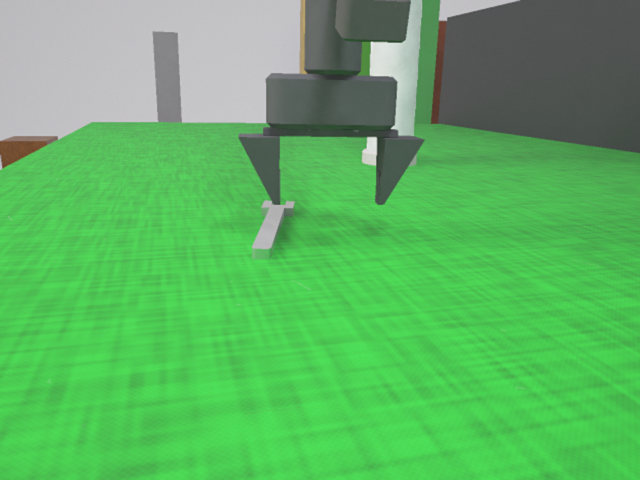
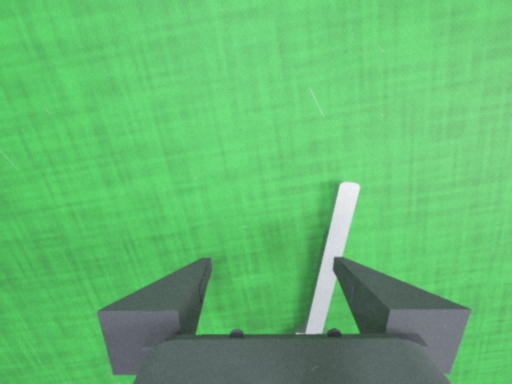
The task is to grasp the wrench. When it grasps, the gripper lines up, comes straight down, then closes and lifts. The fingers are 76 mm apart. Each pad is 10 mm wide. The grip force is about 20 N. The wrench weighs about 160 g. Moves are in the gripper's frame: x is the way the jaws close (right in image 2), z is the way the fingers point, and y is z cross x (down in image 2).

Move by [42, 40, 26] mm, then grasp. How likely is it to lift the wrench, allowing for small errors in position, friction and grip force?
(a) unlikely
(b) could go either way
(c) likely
c

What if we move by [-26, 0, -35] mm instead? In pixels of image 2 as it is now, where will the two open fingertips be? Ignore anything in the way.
[139, 309] and [303, 308]

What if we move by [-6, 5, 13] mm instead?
[207, 258] and [316, 257]

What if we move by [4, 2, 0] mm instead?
[217, 267] and [338, 266]

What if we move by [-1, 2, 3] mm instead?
[211, 263] and [328, 263]

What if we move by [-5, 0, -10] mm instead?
[200, 273] and [330, 273]

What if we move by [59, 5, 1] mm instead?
[304, 268] and [423, 267]

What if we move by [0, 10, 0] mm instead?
[212, 277] and [331, 277]
